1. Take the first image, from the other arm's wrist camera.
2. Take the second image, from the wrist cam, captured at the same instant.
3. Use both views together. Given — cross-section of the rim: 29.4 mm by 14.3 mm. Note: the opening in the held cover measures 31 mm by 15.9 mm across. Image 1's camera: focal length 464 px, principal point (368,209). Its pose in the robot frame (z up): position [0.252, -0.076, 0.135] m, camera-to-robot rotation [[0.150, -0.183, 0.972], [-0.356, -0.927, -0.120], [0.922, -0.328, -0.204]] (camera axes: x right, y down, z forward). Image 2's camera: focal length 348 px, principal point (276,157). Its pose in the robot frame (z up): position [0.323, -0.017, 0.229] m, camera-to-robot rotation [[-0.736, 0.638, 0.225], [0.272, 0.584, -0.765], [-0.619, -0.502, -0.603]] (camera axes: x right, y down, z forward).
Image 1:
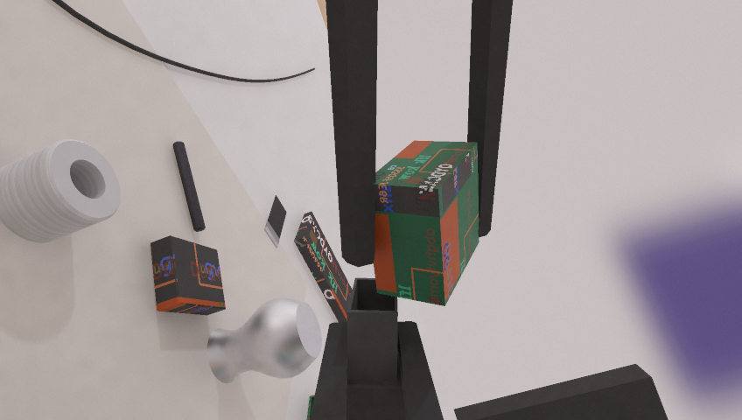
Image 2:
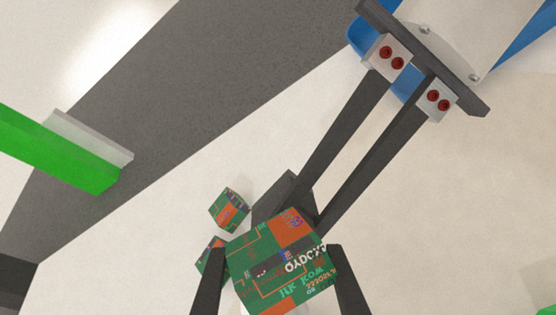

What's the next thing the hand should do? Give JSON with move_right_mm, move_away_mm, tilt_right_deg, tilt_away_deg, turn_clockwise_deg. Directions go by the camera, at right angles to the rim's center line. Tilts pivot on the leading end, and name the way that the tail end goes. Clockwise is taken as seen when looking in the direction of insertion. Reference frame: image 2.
{"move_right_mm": 9.0, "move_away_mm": 15.3, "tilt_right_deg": -14, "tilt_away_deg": 6, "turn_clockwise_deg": -25}
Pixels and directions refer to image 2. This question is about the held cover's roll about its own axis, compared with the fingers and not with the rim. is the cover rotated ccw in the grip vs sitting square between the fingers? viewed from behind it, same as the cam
yes
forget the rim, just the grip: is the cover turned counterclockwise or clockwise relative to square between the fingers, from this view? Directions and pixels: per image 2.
counterclockwise
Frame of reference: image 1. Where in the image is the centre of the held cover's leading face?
(431,266)
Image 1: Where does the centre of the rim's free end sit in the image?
(374,293)
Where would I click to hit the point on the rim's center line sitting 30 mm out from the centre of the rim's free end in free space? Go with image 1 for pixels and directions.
(374,198)
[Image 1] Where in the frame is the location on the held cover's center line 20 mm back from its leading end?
(427,205)
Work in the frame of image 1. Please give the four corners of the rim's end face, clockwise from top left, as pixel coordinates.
(355,277), (396,278), (397,313), (347,312)
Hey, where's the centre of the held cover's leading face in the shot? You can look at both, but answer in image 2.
(267,242)
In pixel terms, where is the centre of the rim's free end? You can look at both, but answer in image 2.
(287,254)
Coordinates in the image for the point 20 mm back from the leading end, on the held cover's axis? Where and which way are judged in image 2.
(279,266)
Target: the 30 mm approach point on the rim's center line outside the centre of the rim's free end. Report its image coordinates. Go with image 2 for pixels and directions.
(291,300)
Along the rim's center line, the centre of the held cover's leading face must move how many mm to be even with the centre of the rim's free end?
10.6 mm
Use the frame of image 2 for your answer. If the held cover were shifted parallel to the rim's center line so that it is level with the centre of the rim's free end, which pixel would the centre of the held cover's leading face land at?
(266,229)
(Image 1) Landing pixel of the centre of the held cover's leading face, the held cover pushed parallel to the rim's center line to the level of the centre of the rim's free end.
(430,300)
